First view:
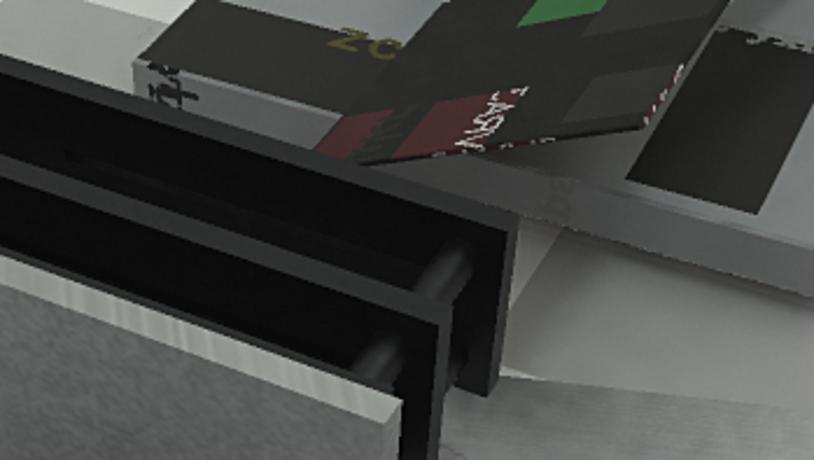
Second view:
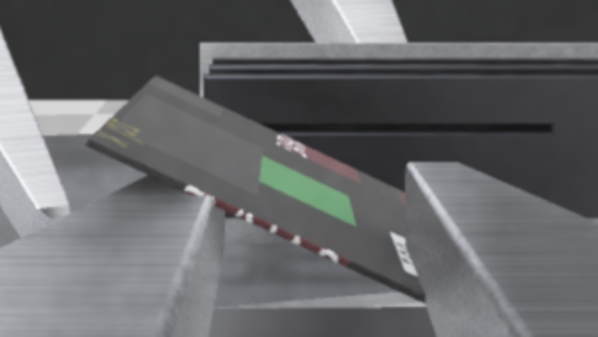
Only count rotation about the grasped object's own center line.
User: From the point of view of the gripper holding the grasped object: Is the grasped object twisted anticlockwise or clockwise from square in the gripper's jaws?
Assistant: clockwise

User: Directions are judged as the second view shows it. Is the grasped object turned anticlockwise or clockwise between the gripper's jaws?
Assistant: clockwise

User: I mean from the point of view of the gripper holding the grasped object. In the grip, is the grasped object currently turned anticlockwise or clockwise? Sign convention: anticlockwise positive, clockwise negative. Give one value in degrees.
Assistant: -25
